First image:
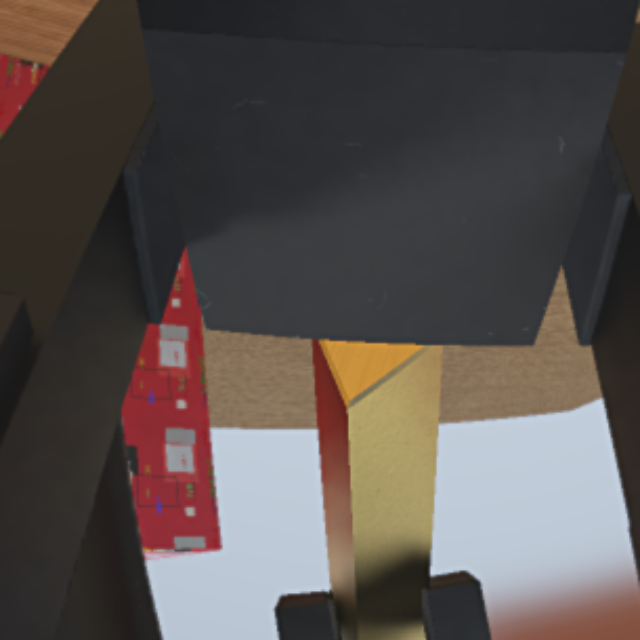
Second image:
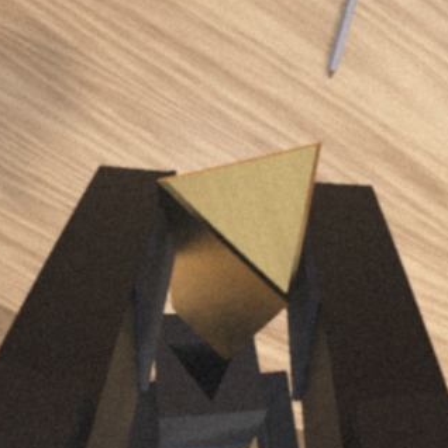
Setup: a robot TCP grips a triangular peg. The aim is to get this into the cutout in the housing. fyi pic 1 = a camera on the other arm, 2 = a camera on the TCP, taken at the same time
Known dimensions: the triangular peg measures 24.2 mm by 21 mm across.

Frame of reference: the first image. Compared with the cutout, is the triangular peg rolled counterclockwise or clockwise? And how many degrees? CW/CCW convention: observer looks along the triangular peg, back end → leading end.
10 degrees counterclockwise
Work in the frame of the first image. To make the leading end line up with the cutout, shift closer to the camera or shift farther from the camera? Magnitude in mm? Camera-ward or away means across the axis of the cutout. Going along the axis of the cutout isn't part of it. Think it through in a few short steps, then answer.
The first image: leading end at [367, 352], cutout at [376, 202]
The second image: leading end at [214, 320], cutout at [206, 361]
Let g be the gap along the axis, d the offset away from the first image's camera, and s the offset to the right in the first image
s ≈ -0.4 mm
In the first image it looks 26.6 mm out along the axis: 0.62 g - 0.78 d = 26.6
In the second image it looks 13.8 mm out along the axis: 0.4 g + 0.9 d - 0.19 s = 13.8
Solving: g = 39.8 mm, d = -2.4 mm
Answer: 2.4 mm farther
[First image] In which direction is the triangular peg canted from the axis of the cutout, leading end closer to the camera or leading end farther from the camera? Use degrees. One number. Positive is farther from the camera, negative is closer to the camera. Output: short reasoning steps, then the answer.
Leading end at [367, 352]
50 mm back along its center line: [370, 520]
If it were straight, that would be at [362, 453]
The difference has a component of 70.4 px closer to the camera
At about 4.16 px/mm, that's 70.4 / 4.16 = 16.9 mm
Its back end leans asin(16.9 / 50) = 20° that way, so its leading end points farther from the camera
Answer: 20
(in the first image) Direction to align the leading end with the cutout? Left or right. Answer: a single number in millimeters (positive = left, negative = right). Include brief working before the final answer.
Leading end at [367, 352], cutout at [376, 202]
Gap along the axis ≈ 39.8 mm
Pushed straight in, it lands at [372, 216]
Its miss has a component of 2.6 px left
Scale that way ≈ 7.27 px/mm
Offset = 2.6 / 7.27 = 0.4 mm
Answer: -0.4
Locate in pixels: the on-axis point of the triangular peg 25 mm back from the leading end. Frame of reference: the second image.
[218, 308]
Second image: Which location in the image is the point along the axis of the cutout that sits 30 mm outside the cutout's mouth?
[210, 327]
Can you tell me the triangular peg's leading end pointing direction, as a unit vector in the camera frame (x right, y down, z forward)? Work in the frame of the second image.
[-0.11, 0.49, 0.86]
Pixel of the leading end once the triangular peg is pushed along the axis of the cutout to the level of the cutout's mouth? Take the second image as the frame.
[208, 366]
